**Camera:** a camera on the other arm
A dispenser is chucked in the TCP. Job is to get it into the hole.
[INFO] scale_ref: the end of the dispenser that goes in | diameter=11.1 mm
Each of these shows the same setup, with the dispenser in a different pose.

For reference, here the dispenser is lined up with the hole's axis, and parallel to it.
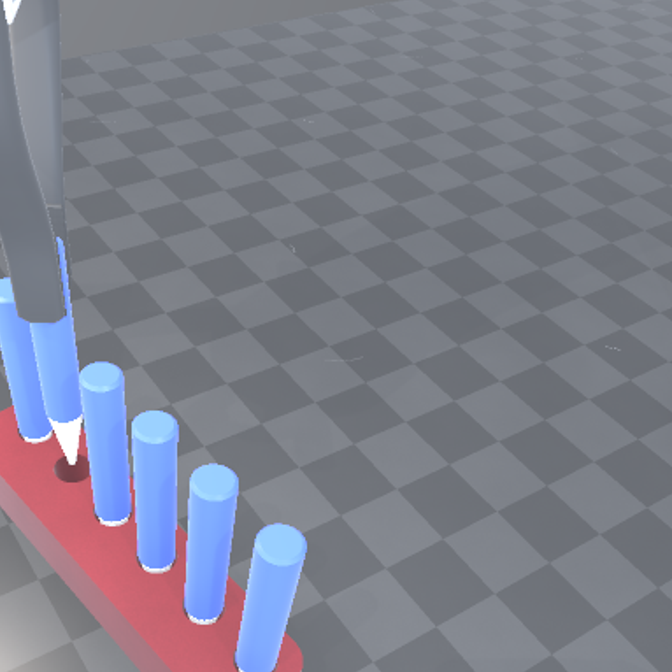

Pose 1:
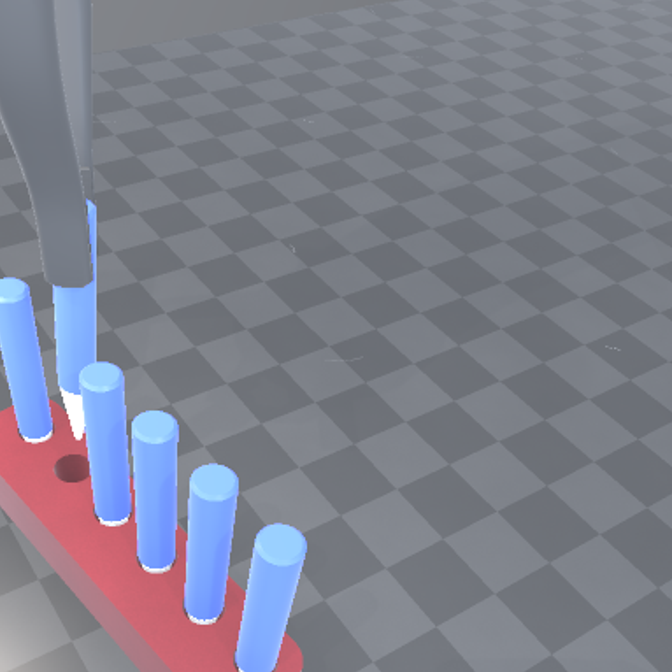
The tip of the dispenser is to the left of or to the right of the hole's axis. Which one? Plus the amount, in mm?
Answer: 3.2 mm right

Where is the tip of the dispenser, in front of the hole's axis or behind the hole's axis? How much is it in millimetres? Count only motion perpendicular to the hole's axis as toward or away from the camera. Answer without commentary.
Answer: 5.4 mm behind

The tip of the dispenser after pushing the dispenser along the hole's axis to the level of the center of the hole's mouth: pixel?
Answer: [80, 455]

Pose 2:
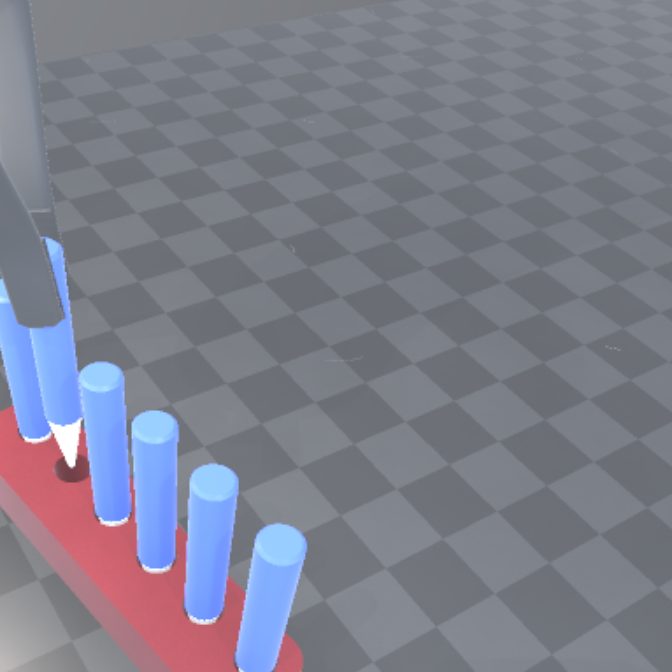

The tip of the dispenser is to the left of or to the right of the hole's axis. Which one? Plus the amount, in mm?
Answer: 0.3 mm left

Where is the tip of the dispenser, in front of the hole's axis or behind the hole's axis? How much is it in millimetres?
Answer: 0.7 mm behind

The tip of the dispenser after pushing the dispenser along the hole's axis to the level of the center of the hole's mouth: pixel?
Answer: [72, 466]

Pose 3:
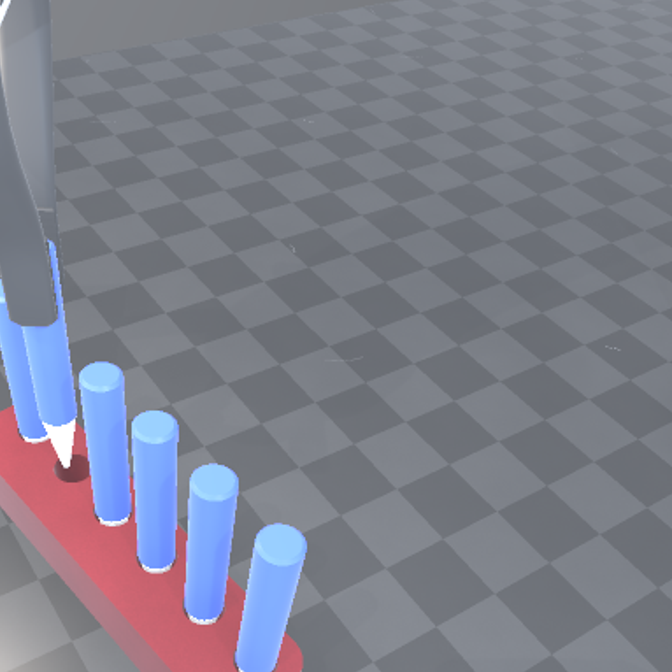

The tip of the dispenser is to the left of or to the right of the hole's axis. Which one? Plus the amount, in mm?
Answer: 2.1 mm left

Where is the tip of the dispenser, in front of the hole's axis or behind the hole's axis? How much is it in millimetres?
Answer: 0.8 mm in front

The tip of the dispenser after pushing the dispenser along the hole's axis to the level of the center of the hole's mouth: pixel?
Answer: [67, 470]

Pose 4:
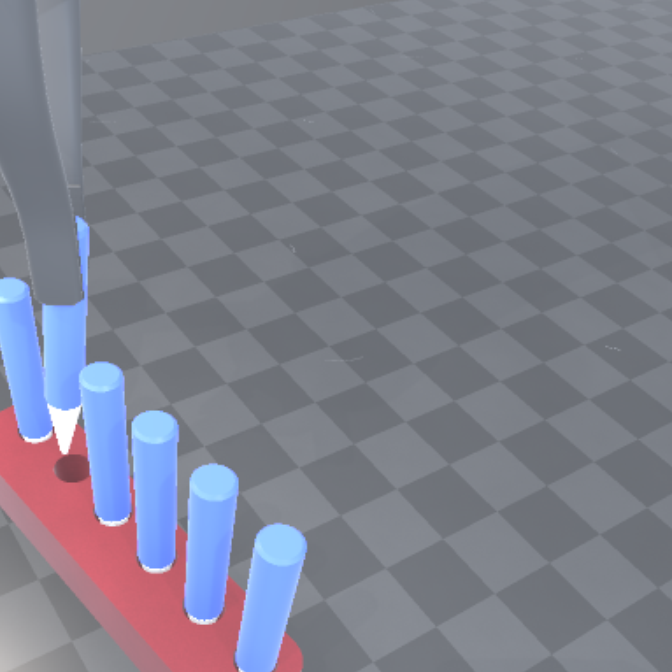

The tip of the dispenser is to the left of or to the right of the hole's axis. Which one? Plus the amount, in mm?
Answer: 2.1 mm left

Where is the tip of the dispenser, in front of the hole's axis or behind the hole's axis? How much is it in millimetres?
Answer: 0.5 mm behind

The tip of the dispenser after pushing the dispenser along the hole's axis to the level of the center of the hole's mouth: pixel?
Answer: [67, 467]

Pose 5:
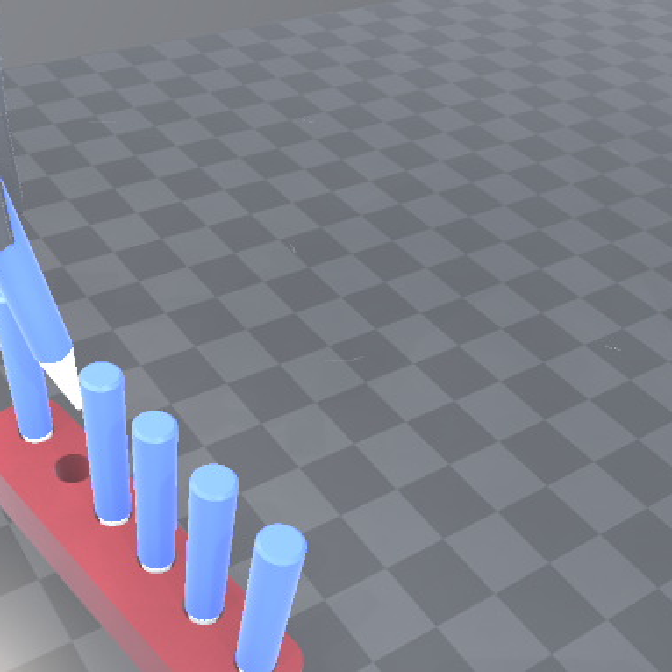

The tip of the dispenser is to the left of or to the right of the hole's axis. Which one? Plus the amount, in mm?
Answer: 4.8 mm right

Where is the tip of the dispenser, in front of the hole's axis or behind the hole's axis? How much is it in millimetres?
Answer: 1.2 mm behind

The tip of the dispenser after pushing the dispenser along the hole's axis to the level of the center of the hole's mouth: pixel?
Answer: [86, 463]

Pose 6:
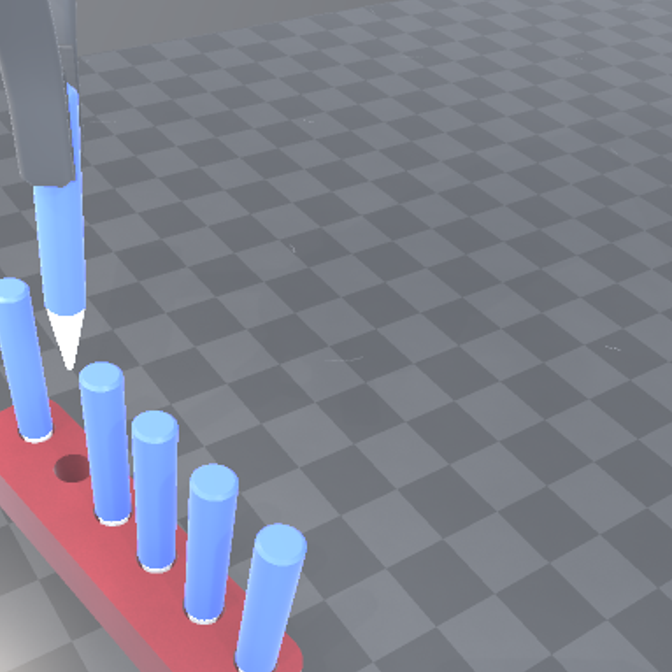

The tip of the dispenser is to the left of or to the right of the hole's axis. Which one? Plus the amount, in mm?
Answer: 3.5 mm right

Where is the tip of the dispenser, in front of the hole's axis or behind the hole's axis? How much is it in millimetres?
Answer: 10.1 mm behind

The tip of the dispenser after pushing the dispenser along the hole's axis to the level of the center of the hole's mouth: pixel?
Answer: [80, 445]

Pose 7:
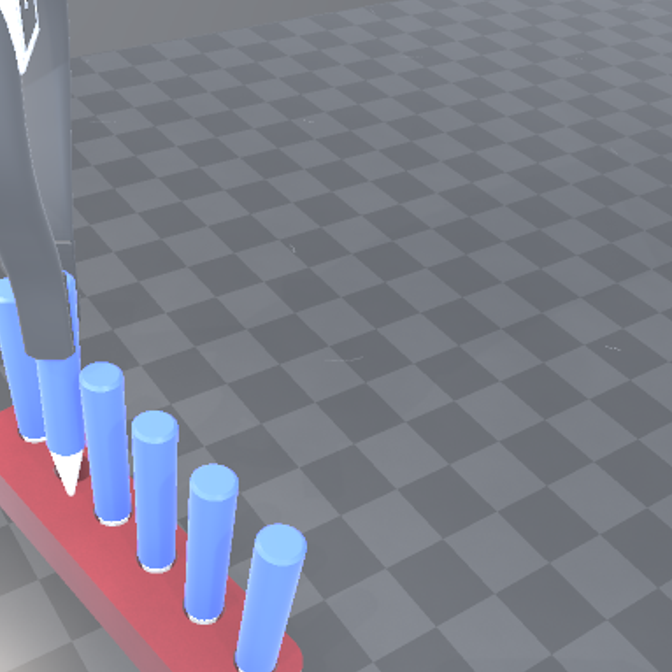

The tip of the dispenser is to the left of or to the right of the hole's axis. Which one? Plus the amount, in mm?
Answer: 2.1 mm left

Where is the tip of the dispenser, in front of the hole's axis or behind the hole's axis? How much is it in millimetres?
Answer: 11.2 mm in front

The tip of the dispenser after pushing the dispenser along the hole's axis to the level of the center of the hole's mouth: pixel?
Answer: [71, 493]
